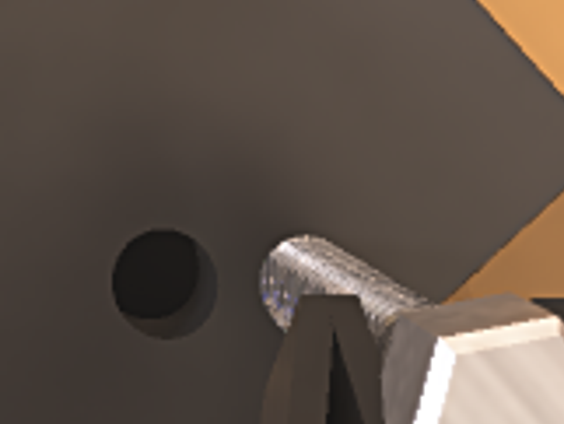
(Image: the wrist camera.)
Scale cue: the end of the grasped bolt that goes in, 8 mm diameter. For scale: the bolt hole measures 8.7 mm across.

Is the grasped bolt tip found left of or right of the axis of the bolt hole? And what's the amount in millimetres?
11.5 mm right
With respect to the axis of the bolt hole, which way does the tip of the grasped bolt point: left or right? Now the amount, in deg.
0.2 deg right
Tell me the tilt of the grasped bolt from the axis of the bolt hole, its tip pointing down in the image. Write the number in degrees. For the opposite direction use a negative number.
1.4
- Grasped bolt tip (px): (306, 285)
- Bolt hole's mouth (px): (165, 283)
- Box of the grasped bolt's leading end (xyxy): [259, 236, 353, 334]
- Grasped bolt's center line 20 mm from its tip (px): (396, 348)
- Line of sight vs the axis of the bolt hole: 18.2 deg
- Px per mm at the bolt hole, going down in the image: 12.7
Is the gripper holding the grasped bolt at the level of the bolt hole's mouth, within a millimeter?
Yes
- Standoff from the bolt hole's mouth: 0.2 mm
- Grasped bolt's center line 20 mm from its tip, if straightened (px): (397, 355)
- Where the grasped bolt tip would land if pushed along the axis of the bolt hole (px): (305, 284)
